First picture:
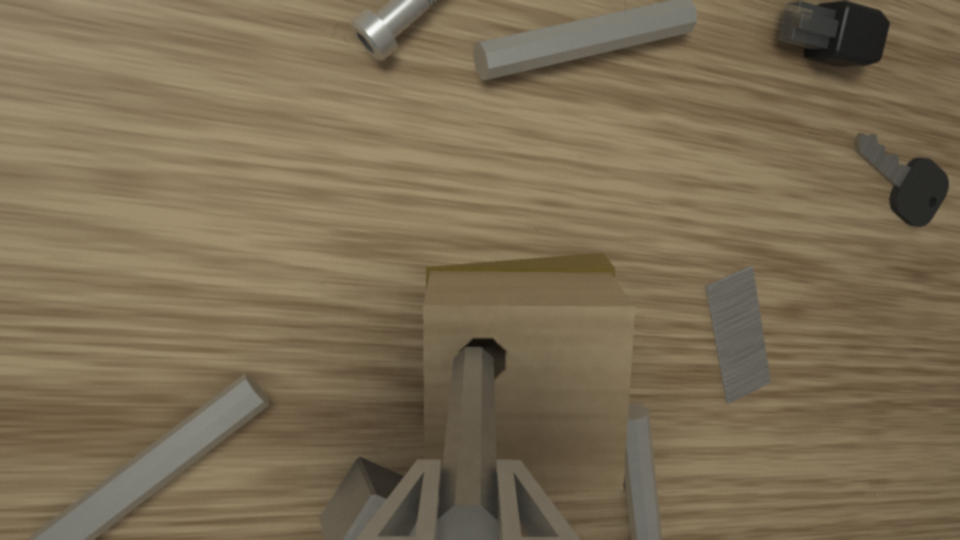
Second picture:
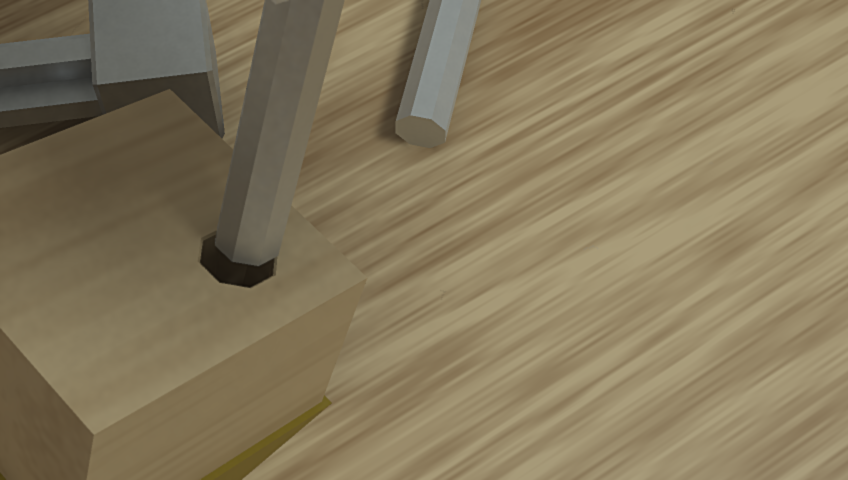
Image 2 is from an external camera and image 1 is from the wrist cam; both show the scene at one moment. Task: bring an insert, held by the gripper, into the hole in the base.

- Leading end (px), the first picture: [473, 365]
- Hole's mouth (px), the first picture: [482, 360]
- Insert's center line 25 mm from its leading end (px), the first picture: [471, 411]
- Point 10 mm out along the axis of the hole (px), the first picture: [483, 375]
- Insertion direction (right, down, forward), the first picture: [-0.01, -0.25, 0.97]
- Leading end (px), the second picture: [247, 241]
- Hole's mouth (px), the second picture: [238, 256]
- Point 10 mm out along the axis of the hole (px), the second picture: [249, 213]
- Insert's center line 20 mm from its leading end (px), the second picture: [269, 146]
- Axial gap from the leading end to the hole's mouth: 1.4 mm
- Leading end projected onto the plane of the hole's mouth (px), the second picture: [246, 247]
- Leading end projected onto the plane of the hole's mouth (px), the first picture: [473, 363]
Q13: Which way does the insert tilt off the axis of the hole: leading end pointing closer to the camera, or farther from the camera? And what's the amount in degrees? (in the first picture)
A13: 2 degrees closer
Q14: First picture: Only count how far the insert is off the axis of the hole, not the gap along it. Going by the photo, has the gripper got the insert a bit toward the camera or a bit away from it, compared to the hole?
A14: A bit away from the camera, 0.8 mm.
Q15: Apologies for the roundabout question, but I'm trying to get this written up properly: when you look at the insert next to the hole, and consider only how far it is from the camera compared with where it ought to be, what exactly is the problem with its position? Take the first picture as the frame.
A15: It's too far from the camera
